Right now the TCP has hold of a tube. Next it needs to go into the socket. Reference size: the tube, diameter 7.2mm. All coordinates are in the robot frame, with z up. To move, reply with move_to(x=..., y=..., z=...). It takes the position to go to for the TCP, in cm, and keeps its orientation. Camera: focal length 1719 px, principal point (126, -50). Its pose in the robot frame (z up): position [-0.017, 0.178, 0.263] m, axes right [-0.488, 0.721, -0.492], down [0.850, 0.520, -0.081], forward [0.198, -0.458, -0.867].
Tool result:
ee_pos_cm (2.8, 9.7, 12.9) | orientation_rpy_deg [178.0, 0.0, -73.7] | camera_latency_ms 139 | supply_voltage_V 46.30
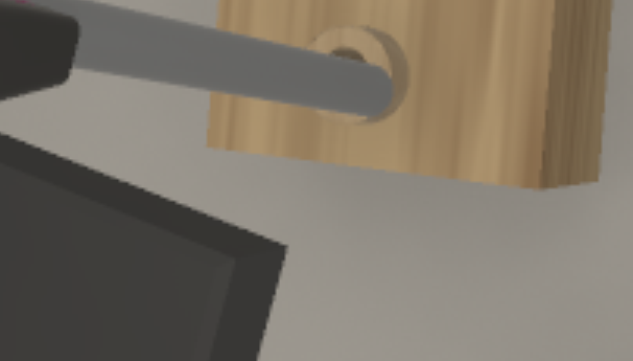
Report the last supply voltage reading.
46.30 V

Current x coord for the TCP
2.8 cm

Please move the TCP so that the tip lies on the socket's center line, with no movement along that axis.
move_to(x=2.9, y=9.1, z=12.9)
